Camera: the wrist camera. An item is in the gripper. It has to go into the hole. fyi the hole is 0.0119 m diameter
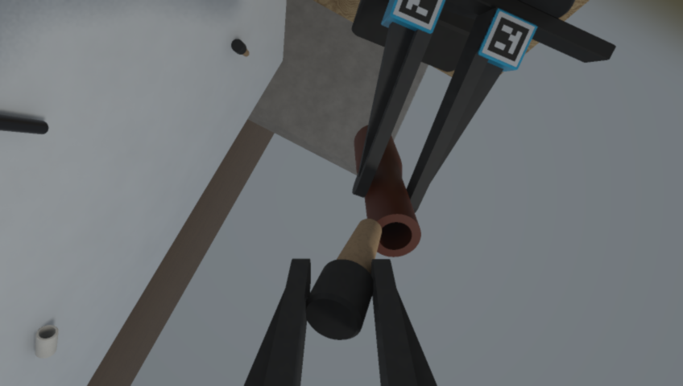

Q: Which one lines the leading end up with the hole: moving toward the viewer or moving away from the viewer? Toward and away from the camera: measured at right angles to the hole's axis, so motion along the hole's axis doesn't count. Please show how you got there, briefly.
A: Leading end at [369, 229], hole at [395, 236]
Gap along the axis ≈ 1.4 mm
Pushed straight in, it lands at [369, 227]
Its miss has a component of 13.3 px toward the viewer
Scale that way ≈ 2.36 px/mm
Offset = 13.3 / 2.36 = 5.6 mm
Answer: away
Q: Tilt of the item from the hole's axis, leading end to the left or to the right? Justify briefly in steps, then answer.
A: Leading end at [369, 229]
30 mm back along its center line: [345, 286]
If it were straight, that would be at [377, 289]
The difference has a component of 31.1 px to the left
At about 3.63 px/mm, that's 31.1 / 3.63 = 8.6 mm
Its tail end leans asin(8.6 / 30) = 17° that way, so its leading end points to the right
Answer: right
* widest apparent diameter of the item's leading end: 25 px
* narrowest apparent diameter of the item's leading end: 20 px
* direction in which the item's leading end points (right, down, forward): [0.29, -0.44, 0.85]
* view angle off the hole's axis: 35°
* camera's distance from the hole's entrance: 12.9 cm
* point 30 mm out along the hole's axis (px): [409, 296]
